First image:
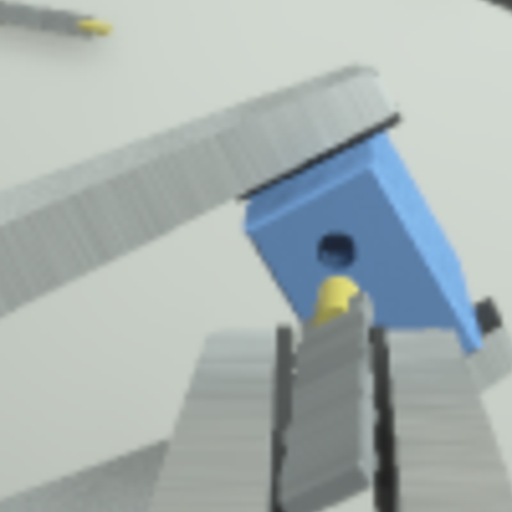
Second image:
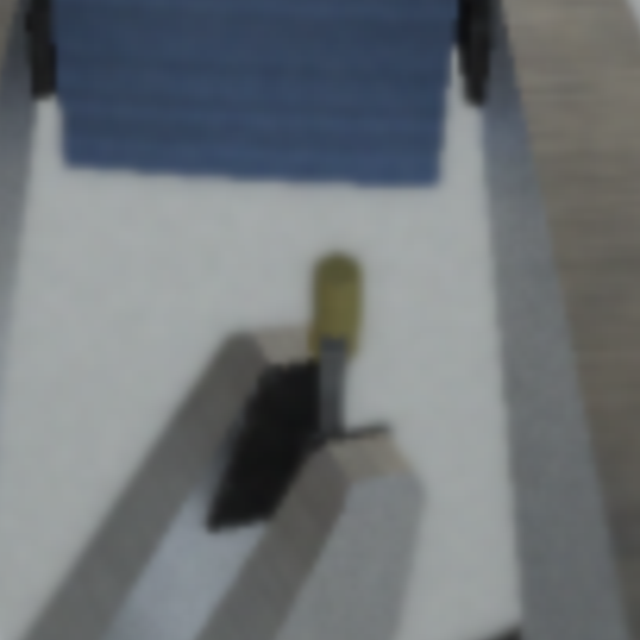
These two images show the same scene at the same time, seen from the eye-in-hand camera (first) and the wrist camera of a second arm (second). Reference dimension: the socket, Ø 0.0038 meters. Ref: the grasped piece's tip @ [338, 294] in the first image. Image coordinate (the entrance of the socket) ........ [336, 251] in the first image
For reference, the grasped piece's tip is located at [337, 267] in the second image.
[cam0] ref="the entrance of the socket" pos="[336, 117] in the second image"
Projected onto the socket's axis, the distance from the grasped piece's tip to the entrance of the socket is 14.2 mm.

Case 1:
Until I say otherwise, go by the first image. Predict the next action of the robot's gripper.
Shift the grasped piece 1 mm further from the camera. Then push it straight in.
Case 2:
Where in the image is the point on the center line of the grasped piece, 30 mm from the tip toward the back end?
[329, 444]
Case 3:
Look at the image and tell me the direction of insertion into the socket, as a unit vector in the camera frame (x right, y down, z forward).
[-0.03, -0.07, 1.00]
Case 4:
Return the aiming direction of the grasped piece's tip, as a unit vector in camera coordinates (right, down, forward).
[0.00, -0.07, 1.00]
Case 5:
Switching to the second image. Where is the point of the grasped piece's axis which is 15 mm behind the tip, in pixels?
[332, 408]
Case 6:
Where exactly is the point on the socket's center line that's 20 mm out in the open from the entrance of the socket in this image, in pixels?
[325, 327]
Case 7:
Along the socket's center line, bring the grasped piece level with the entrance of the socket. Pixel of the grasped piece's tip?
[346, 113]
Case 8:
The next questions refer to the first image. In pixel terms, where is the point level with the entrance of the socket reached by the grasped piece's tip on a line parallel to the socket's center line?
[336, 244]
